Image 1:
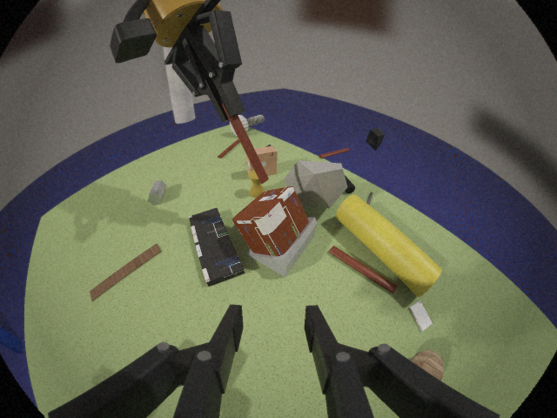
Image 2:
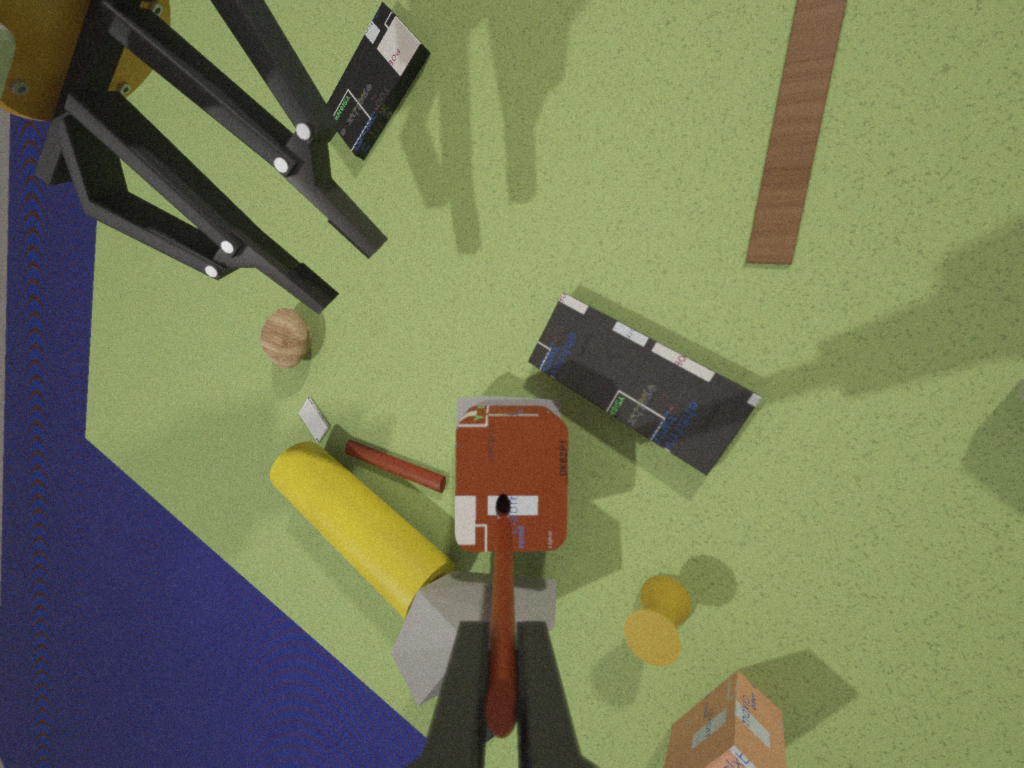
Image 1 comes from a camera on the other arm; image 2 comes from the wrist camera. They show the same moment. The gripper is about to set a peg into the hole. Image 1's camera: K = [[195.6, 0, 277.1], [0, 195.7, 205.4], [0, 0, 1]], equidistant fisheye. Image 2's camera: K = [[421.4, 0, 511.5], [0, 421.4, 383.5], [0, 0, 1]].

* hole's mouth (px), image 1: [271, 197]
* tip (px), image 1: [265, 181]
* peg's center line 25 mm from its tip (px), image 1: [253, 156]
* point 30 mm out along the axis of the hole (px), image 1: [256, 168]
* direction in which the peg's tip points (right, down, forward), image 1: [0.41, 0.83, 0.38]
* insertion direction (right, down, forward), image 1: [0.42, 0.83, 0.35]
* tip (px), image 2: [504, 529]
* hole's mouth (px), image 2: [503, 507]
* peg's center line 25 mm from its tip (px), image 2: [503, 561]
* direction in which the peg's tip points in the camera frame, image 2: [-0.01, -0.04, 1.00]
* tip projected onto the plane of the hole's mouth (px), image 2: [503, 513]
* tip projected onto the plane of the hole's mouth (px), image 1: [272, 195]

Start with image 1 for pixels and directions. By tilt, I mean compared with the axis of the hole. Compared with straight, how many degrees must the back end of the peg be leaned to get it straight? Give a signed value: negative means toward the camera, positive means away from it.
+2°

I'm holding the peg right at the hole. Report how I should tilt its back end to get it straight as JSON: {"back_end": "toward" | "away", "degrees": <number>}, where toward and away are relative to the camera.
{"back_end": "away", "degrees": 2}

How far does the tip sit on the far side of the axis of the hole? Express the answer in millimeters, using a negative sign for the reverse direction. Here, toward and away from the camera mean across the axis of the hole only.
+1.7

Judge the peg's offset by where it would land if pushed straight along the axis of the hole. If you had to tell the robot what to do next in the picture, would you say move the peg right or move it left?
I'd say move it left.

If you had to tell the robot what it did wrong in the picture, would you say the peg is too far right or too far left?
I'd say it's too far right.

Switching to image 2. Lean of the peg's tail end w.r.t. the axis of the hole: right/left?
left

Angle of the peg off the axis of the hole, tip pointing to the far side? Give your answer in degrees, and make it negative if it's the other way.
+1
